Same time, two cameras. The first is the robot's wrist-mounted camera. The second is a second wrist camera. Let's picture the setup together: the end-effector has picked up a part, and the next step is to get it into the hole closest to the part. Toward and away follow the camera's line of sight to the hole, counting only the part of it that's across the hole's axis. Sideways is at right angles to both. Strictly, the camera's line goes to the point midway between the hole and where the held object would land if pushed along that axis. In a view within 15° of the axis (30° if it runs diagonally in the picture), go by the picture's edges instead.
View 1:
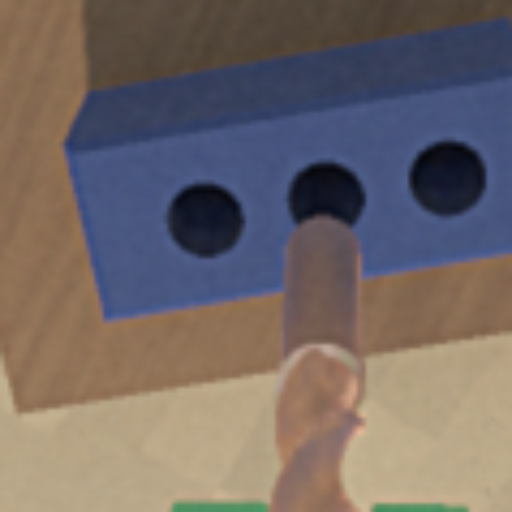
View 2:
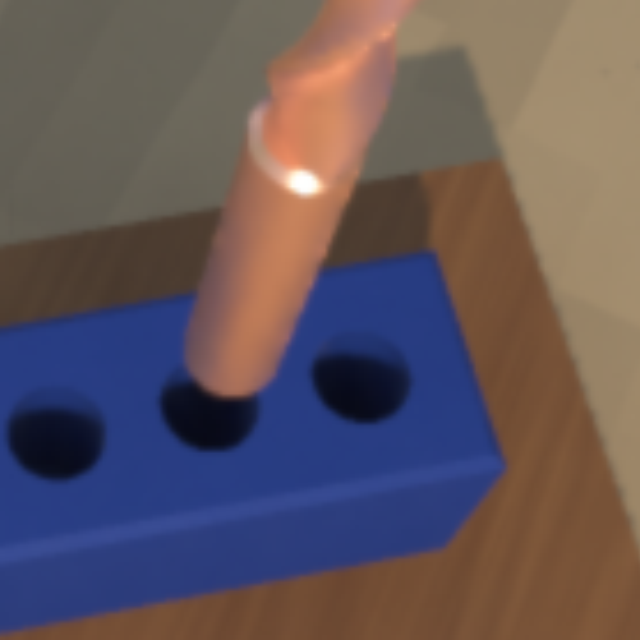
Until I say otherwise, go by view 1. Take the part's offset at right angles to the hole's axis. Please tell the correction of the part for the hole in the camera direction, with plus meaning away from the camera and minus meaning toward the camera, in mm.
-2 mm
